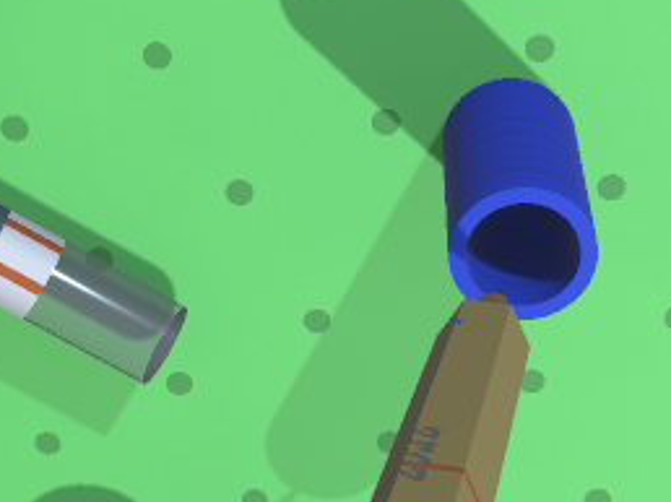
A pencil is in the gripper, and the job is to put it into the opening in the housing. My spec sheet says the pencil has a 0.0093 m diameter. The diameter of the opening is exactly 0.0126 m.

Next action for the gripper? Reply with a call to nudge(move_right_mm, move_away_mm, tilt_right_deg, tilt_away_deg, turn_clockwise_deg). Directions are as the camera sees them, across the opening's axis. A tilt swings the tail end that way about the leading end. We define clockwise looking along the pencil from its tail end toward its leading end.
nudge(3.1, -3.1, 5, 15, 0)
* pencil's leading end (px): (498, 293)
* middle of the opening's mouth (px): (523, 255)
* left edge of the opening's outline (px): (465, 261)
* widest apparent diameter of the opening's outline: 116 px
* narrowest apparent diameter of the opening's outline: 102 px
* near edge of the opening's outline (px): (517, 203)
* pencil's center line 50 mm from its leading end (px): (454, 433)
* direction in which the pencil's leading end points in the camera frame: [0.20, -0.25, 0.95]
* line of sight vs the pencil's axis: 14°
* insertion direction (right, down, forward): [0.07, -0.47, 0.88]
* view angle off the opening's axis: 27°
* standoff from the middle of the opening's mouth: 2.4 mm
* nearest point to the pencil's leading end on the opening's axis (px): (524, 265)
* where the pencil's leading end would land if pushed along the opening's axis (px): (497, 283)
